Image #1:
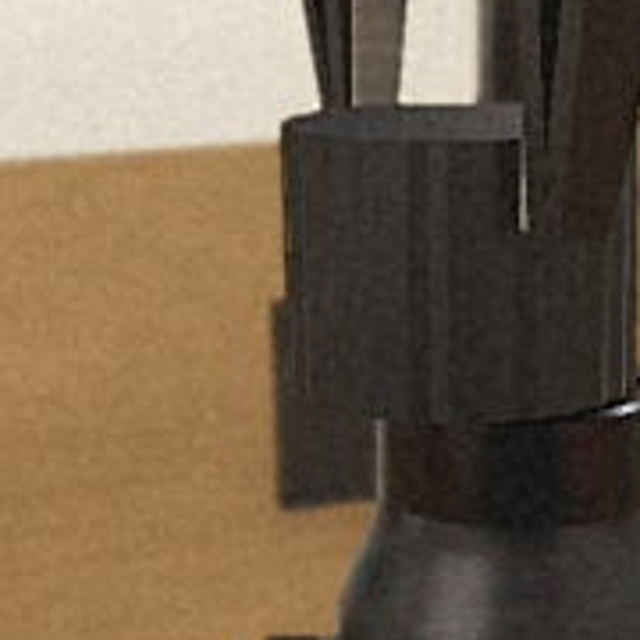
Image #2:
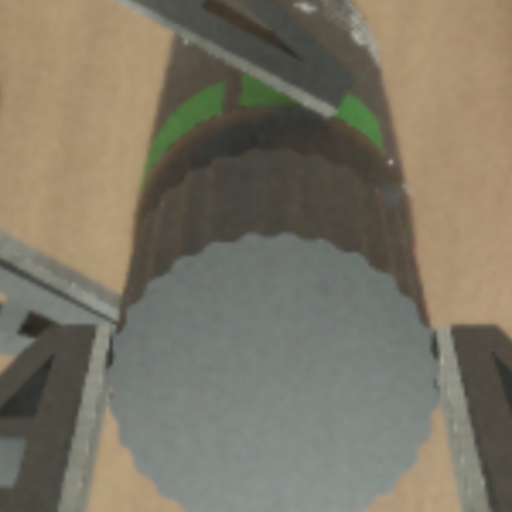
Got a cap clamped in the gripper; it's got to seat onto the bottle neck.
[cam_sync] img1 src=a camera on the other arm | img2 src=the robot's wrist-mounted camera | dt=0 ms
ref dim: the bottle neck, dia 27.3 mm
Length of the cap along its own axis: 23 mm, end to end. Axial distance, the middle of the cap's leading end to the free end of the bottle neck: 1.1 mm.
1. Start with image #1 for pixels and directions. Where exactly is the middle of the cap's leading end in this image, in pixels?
(463, 375)

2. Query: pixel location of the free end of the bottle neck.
(520, 378)

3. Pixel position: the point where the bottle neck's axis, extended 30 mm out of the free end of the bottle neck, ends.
(520, 55)

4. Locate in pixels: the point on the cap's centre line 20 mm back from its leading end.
(461, 158)

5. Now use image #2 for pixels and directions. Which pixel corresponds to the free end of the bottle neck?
(273, 332)

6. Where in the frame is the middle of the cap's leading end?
(273, 285)

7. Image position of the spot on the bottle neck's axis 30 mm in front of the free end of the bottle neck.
(274, 474)

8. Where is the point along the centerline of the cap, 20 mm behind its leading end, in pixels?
(273, 371)

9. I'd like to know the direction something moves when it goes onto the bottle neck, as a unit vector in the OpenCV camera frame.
[0.01, -0.26, 0.97]

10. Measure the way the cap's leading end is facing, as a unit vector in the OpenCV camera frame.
[0.01, -0.26, 0.97]

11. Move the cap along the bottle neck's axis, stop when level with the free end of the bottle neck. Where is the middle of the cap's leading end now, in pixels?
(273, 281)

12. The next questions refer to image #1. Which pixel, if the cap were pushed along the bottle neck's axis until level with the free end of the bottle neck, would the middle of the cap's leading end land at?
(463, 387)

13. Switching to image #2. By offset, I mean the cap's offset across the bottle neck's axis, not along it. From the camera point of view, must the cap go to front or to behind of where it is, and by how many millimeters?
To behind, 6 mm

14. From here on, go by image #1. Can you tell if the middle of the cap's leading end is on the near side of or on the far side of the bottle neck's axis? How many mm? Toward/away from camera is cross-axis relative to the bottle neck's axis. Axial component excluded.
Near side, 3 mm

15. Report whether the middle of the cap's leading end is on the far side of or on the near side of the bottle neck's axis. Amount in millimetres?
Near side, 3 mm
